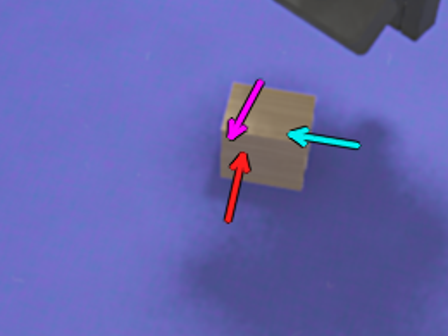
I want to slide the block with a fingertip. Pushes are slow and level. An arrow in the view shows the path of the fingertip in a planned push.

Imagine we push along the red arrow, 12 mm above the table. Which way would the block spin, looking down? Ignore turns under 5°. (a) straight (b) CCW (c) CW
c
